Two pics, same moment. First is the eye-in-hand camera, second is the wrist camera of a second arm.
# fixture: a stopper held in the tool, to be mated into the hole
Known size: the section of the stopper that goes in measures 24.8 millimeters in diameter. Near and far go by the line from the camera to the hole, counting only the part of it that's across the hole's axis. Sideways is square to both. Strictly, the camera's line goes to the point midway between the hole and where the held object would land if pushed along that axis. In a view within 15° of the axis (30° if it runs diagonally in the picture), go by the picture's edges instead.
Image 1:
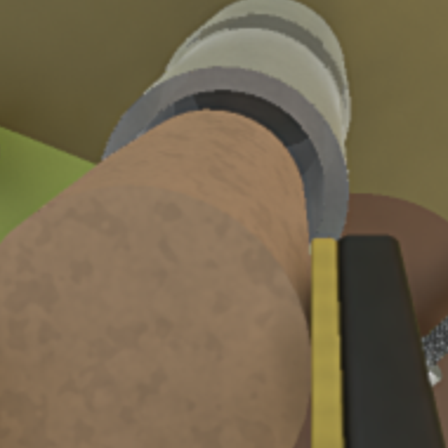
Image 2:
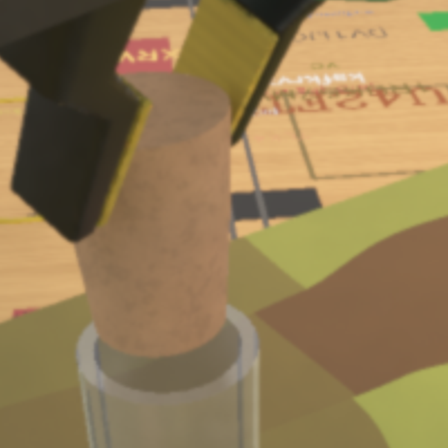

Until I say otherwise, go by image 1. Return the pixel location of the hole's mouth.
x=223, y=191
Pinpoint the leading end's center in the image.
x=210, y=204
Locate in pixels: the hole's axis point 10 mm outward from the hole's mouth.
x=213, y=218
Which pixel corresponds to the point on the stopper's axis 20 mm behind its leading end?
x=177, y=272
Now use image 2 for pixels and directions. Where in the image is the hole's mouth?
x=167, y=344
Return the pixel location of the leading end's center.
x=160, y=315
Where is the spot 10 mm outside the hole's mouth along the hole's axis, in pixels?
x=164, y=296
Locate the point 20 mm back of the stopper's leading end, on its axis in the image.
x=149, y=210
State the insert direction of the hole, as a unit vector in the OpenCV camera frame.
[0.02, 0.80, 0.60]
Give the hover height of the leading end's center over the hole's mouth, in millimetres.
6.4
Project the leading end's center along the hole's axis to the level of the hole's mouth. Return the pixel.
x=162, y=345
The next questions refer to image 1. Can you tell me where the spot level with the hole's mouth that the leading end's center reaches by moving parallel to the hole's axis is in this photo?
x=217, y=187
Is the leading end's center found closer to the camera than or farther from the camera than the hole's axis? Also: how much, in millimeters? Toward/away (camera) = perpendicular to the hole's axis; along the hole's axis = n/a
0.2 mm closer
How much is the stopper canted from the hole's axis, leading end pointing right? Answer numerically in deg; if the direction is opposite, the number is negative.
1
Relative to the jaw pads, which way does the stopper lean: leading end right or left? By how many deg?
2 degrees right
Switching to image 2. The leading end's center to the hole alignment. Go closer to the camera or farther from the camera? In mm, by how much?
0.2 mm farther
